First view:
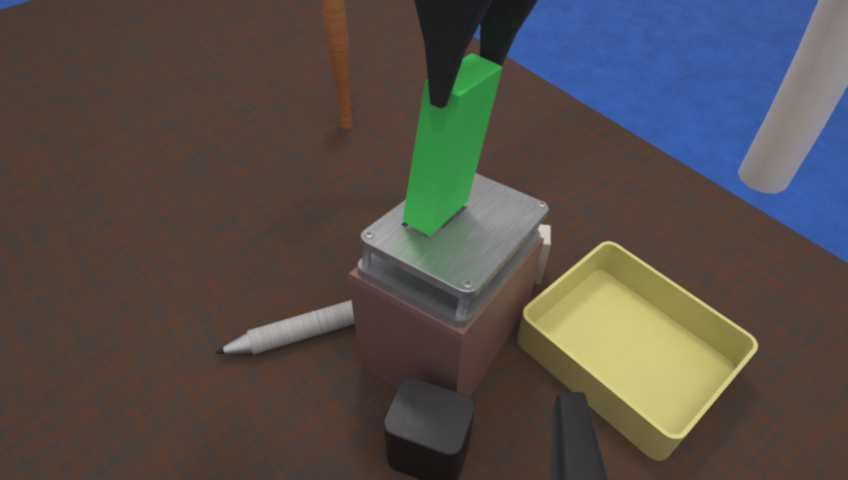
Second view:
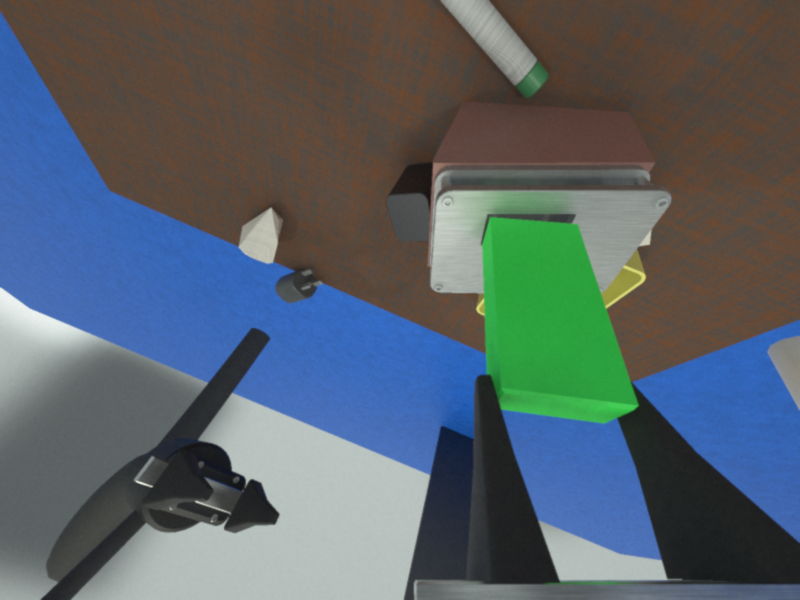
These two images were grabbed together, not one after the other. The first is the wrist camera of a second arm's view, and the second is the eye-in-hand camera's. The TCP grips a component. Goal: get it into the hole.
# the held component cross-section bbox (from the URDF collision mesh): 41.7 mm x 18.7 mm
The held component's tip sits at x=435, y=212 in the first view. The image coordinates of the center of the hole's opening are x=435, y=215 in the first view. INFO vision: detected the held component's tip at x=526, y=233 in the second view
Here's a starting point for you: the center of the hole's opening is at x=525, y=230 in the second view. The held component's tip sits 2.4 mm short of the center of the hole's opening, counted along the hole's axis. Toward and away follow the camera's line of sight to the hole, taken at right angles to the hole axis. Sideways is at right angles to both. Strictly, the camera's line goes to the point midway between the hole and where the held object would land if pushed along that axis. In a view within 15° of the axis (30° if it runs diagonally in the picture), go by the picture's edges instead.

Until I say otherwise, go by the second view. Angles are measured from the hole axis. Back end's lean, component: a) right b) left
b
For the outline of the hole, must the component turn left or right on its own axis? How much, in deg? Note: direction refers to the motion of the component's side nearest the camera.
left, 1 deg
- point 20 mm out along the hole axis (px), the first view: x=440, y=186
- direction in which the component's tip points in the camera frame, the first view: [-0.15, 0.72, 0.67]
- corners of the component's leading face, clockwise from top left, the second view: x=491, y=217, x=573, y=224, x=559, y=248, x=484, y=242
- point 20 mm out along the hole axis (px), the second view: x=534, y=256
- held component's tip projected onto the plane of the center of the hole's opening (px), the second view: x=525, y=230
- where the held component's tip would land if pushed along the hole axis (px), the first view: x=435, y=215
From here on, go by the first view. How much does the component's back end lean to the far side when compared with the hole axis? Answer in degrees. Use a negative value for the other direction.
-6
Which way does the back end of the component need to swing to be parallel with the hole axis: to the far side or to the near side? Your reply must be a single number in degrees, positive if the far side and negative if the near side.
6
